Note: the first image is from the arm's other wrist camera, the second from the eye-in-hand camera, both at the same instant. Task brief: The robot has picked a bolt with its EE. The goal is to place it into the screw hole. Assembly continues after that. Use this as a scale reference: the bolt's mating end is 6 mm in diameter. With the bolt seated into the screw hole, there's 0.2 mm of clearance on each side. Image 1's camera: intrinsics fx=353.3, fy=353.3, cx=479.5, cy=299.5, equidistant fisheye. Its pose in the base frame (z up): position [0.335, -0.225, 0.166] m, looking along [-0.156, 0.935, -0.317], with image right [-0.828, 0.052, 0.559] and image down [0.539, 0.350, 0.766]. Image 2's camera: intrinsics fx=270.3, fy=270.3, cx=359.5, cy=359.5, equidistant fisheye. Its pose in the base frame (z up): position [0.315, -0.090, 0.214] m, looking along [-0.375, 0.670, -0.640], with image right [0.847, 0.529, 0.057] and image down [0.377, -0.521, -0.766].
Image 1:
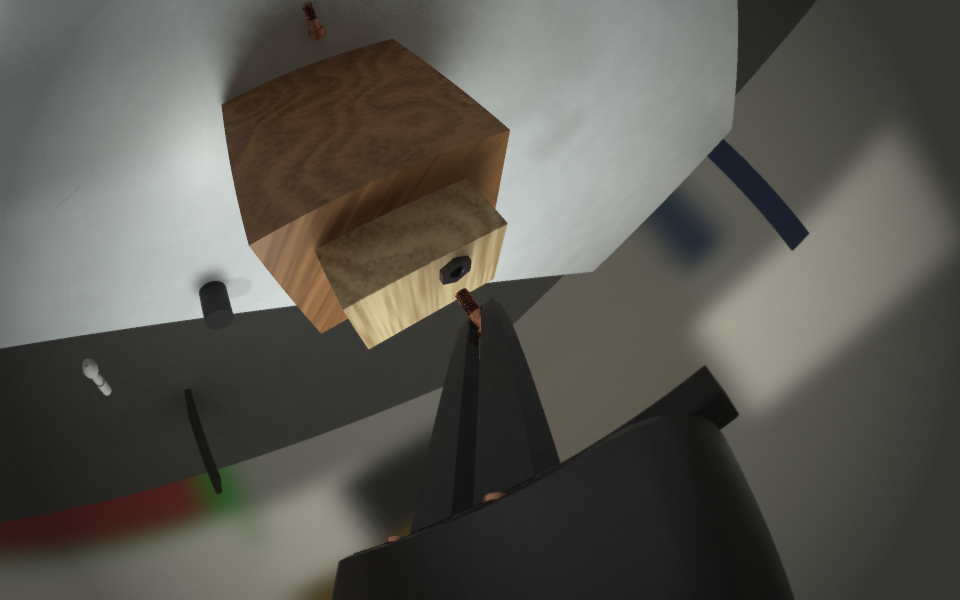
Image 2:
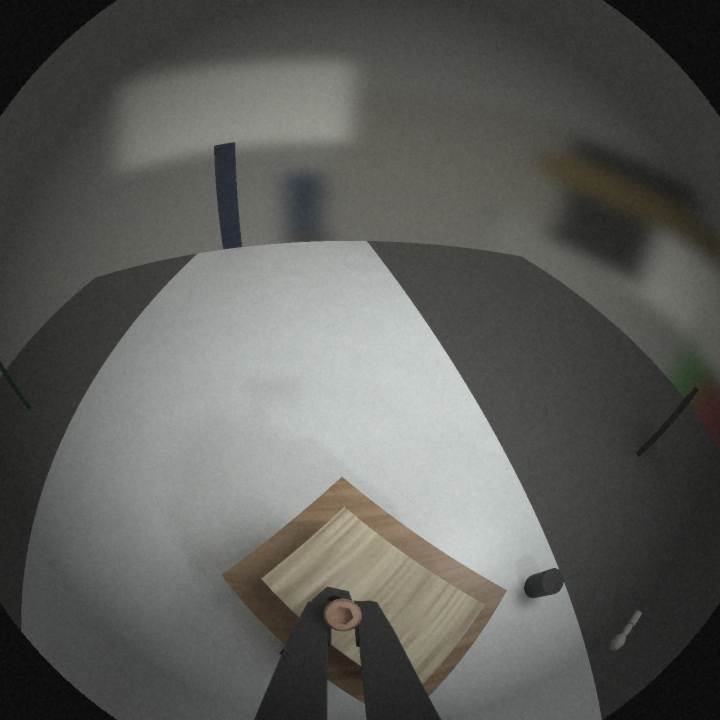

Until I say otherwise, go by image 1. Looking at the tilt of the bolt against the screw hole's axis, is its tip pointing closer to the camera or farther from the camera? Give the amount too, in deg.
1 deg farther

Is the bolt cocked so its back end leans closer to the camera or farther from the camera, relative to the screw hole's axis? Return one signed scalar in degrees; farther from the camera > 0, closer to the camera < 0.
-1
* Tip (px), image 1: [460, 292]
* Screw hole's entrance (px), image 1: [457, 272]
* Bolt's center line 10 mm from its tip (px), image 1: [474, 312]
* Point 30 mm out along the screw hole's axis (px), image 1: [499, 331]
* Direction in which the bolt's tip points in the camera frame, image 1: [-0.56, -0.76, 0.33]
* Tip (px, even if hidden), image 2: [342, 610]
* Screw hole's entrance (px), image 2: [333, 605]
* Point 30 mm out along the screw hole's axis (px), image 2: [330, 608]
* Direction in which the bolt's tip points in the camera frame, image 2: [-0.05, 0.76, 0.65]
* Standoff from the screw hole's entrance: 8 mm
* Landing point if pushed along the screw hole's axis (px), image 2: [342, 609]
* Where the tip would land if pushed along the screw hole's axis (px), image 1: [450, 277]
